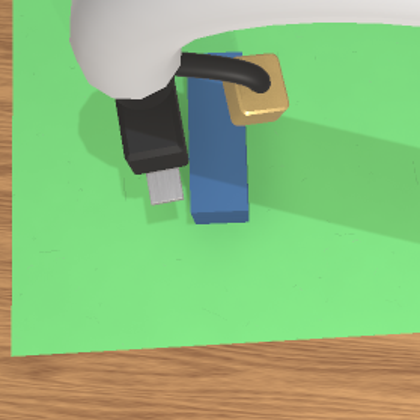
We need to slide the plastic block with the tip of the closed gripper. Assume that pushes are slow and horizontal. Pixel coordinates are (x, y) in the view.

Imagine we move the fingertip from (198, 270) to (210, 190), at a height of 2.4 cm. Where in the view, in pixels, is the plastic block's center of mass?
(218, 139)

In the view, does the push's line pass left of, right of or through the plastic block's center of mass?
Through it

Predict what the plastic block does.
It slides along with almost no turn.
